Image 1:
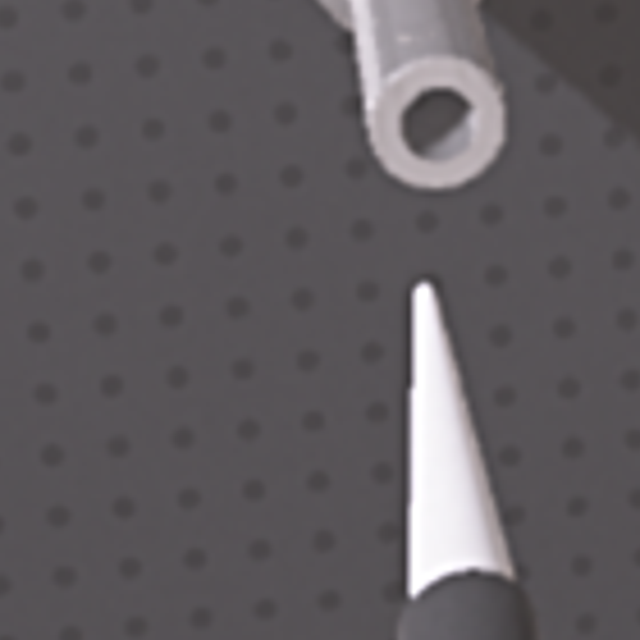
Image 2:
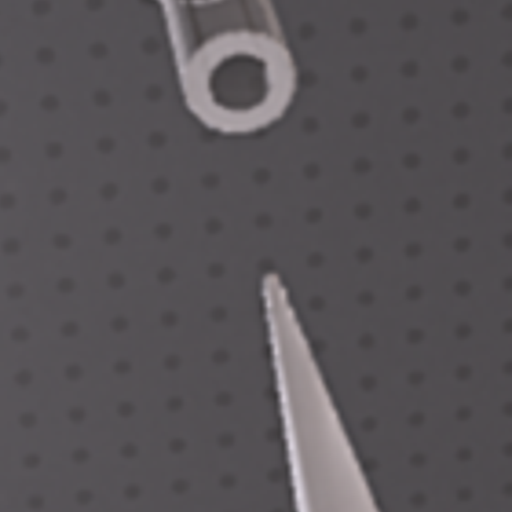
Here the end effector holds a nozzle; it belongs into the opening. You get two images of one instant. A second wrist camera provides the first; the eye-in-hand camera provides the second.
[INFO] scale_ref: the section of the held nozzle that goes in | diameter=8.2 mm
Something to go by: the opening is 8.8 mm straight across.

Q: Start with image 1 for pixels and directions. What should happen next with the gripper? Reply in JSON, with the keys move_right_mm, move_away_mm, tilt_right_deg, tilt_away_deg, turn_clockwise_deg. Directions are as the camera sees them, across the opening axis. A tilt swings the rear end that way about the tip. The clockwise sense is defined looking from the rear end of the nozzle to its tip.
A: {"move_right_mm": 4.6, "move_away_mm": 2.7, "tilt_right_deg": 1, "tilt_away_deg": 0, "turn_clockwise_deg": 0}
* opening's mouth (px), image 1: (438, 124)
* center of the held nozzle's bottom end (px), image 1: (425, 294)
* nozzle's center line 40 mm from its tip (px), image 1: (458, 552)
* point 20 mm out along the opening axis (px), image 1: (455, 203)
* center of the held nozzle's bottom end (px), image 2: (271, 280)
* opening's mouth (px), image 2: (240, 82)
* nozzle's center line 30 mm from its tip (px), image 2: (317, 444)
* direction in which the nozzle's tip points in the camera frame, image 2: [-0.11, -0.33, 0.94]
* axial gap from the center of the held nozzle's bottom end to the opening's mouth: 42.6 mm
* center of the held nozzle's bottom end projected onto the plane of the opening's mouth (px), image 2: (225, 116)
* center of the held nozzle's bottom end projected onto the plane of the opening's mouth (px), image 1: (394, 110)
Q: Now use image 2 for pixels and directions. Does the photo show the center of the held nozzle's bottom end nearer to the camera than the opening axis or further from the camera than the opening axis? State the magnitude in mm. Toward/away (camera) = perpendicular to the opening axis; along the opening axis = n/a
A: further, 4.3 mm
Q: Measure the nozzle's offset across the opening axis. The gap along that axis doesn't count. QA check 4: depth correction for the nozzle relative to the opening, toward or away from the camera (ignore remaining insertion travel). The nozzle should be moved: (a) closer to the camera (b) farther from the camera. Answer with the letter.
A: a
